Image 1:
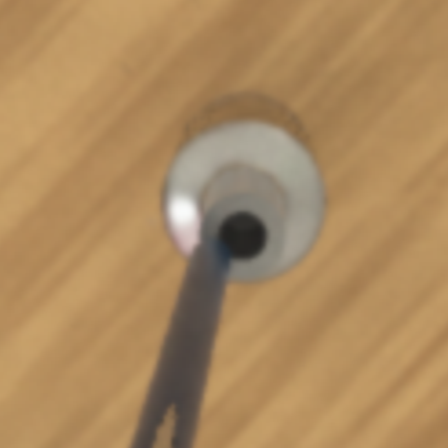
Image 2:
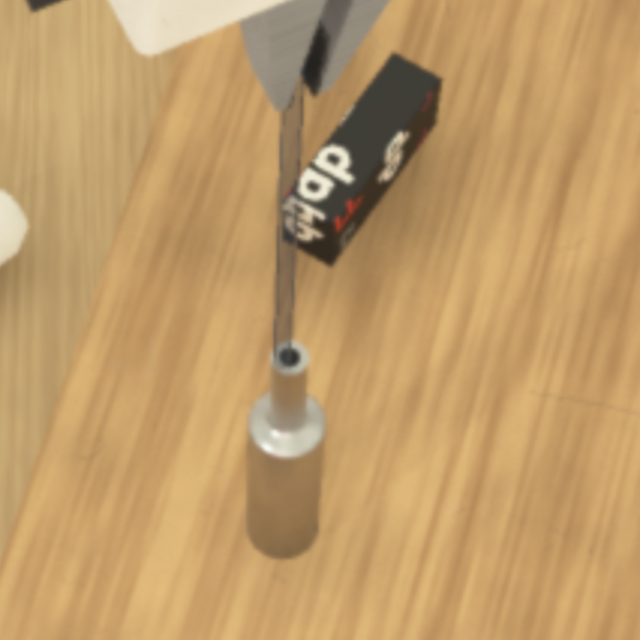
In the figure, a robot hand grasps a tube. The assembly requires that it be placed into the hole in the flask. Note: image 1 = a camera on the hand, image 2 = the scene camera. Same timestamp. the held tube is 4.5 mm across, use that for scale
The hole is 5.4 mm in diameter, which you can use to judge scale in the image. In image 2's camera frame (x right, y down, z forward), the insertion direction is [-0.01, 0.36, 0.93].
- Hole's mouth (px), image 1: (242, 236)
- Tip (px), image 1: (210, 259)
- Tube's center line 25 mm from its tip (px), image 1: (198, 306)
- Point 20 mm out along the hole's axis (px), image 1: (241, 260)
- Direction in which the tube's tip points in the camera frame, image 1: [0.05, -0.15, 0.99]
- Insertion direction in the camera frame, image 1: [0.02, -0.10, 0.99]
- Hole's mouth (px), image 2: (289, 357)
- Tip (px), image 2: (281, 361)
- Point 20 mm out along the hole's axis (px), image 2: (291, 317)
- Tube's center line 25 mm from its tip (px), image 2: (283, 316)
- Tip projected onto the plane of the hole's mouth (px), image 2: (281, 369)
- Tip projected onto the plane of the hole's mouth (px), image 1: (211, 254)
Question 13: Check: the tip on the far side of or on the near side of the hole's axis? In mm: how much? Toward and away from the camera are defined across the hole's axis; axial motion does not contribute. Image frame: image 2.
3.3 mm to the near side
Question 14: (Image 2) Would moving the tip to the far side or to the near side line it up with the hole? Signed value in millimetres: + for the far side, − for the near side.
3.3
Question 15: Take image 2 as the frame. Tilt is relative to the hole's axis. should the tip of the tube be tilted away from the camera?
no
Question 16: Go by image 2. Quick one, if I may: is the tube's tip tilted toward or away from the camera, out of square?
Away
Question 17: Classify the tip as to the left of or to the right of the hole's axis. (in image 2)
Left
